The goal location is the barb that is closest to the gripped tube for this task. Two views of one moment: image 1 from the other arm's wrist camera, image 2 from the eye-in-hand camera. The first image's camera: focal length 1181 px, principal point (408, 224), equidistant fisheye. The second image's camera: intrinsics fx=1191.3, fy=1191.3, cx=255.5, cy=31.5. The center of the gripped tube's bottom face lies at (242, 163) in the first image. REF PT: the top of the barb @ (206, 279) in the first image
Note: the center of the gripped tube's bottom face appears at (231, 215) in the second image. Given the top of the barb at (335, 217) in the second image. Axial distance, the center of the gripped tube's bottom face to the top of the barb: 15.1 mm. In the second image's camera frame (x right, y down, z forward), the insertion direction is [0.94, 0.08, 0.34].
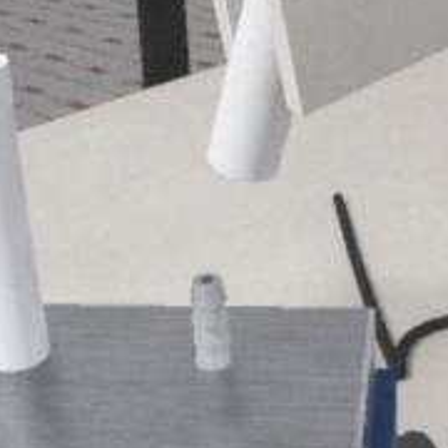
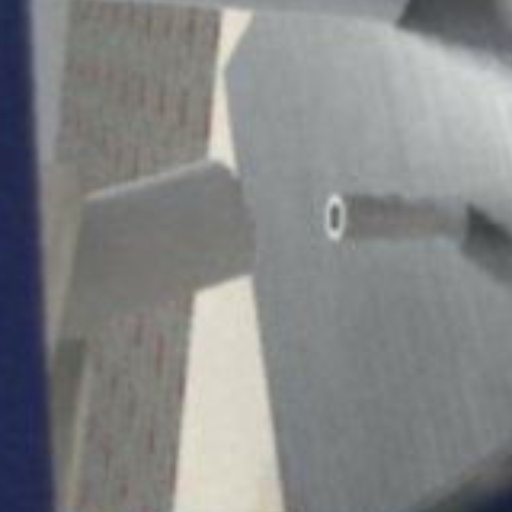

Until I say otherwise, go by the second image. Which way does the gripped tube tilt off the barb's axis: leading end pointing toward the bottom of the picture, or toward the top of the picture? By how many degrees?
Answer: 18.5 deg up
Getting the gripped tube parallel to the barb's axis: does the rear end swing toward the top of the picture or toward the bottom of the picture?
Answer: up
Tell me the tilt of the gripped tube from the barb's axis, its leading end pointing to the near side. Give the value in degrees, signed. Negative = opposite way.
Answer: -1.2
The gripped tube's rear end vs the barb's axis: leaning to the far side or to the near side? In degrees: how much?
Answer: 1.2 deg to the near side
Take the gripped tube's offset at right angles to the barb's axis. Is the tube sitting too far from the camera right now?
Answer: No
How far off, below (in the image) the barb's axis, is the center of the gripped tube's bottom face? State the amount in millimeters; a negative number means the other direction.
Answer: 0.2
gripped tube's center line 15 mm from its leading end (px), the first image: (264, 78)
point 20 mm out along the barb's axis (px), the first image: (196, 156)
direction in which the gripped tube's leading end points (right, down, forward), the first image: [-0.28, 0.81, 0.52]
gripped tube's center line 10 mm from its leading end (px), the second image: (129, 248)
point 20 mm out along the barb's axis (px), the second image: (148, 211)
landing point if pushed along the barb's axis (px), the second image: (381, 220)
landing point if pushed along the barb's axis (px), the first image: (248, 252)
